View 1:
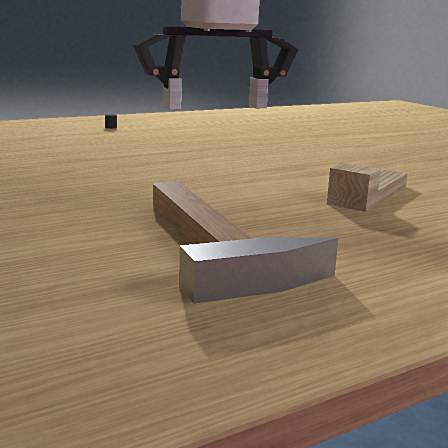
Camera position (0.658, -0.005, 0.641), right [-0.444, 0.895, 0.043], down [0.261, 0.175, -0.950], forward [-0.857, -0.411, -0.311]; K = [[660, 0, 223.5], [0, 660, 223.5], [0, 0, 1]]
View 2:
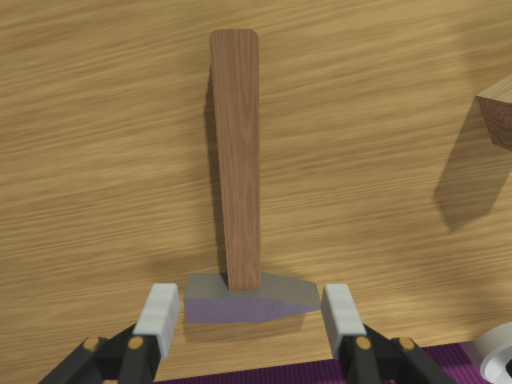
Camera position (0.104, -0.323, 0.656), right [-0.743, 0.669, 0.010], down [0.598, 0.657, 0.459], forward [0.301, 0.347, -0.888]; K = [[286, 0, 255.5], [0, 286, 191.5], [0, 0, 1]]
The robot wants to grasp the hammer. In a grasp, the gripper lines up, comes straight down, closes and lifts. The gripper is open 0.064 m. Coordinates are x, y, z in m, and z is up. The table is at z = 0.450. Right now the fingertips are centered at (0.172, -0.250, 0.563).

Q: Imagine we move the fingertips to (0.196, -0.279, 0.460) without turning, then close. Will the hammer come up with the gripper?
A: No

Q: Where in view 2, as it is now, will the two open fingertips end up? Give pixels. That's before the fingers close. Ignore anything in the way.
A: (159, 184) and (244, 185)

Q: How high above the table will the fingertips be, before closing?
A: 0.010 m

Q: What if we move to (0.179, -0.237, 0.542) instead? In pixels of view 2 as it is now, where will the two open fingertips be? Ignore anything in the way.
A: (197, 283) and (316, 284)

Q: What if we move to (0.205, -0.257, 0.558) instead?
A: (125, 311) and (255, 312)

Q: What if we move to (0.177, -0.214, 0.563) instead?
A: (227, 338) and (356, 338)

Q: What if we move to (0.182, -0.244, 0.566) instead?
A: (172, 318) and (312, 319)

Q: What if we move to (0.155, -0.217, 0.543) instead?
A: (255, 283) and (374, 283)

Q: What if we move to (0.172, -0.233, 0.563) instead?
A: (205, 314) and (342, 314)

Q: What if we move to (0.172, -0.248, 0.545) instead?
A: (189, 268) and (315, 269)
